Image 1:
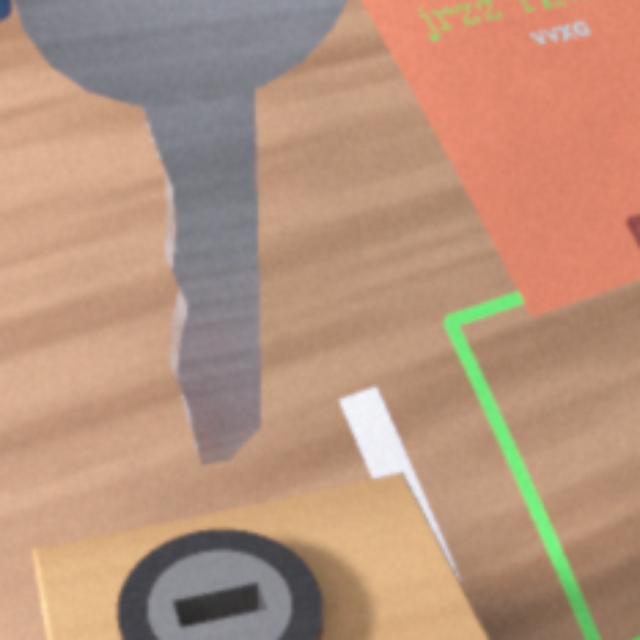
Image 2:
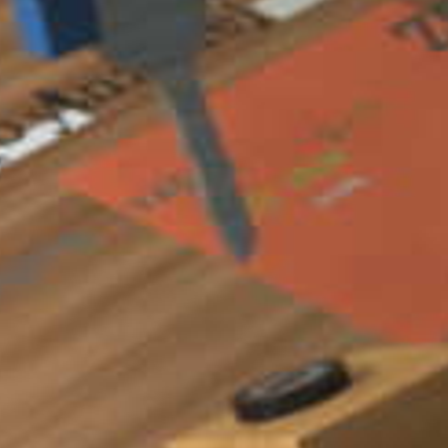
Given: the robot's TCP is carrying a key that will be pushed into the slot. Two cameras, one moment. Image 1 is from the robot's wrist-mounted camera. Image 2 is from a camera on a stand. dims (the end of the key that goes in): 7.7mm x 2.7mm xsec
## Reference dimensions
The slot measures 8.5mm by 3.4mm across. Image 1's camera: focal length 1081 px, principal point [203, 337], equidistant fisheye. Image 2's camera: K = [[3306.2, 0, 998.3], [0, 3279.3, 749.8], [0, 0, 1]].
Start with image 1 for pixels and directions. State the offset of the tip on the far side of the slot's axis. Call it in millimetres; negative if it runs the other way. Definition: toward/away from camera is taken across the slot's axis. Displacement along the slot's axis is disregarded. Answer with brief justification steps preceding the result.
Image 1: tip at [211, 451], slot at [219, 605]
Image 2: tip at [241, 261], slot at [287, 381]
Let g be the gap along the axis, d the offset away from image 1's camera, and s the offset to the right in image 1
s ≈ 0.1 mm
In image 1 it looks 12.5 mm out along the axis: 0.61 g + 0.79 d = 12.5
In image 2 it looks 20.3 mm out along the axis: 0.98 g + 0.17 d + 0.06 s = 20.3
Solving: g = 20.7 mm, d = -0.2 mm
Answer: -0.2
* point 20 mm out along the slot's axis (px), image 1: [211, 457]
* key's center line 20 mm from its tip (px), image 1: [200, 246]
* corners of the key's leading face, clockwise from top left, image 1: [194, 443], [221, 438], [229, 460], [201, 465]
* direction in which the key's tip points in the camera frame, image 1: [0.04, 0.78, 0.62]
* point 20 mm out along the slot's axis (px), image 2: [242, 265]
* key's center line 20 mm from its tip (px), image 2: [195, 142]
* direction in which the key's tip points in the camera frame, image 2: [0.28, 0.89, 0.35]
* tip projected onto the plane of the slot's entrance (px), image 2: [287, 381]
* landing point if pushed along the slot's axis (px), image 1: [220, 605]
